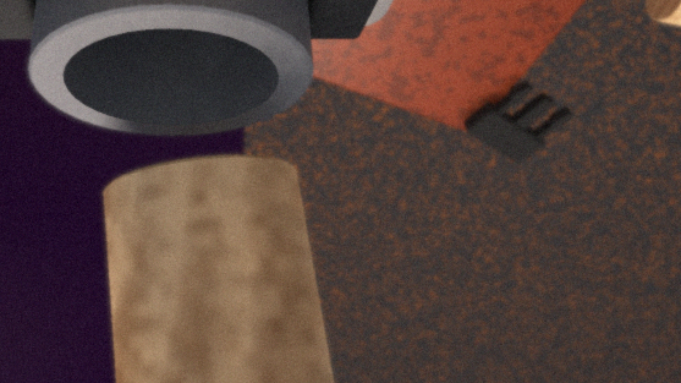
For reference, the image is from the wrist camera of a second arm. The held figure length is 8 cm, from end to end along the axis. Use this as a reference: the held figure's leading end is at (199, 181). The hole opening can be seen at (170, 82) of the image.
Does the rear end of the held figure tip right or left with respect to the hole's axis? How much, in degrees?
Right, 7°
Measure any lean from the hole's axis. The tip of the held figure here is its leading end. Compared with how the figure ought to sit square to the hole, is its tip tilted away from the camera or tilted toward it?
Toward it
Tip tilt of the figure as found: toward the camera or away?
As found, the tip is tilted 5° toward the camera.
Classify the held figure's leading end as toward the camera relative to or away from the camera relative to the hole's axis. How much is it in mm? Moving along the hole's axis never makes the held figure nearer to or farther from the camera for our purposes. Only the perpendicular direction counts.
Away, 14.7 mm
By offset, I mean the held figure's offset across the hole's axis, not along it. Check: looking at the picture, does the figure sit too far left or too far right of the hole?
Too far right
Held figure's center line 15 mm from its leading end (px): (213, 296)
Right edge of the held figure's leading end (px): (291, 171)
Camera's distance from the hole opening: 9.2 cm
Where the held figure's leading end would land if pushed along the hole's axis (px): (199, 129)
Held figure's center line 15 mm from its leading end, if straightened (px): (200, 295)
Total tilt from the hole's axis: 9°
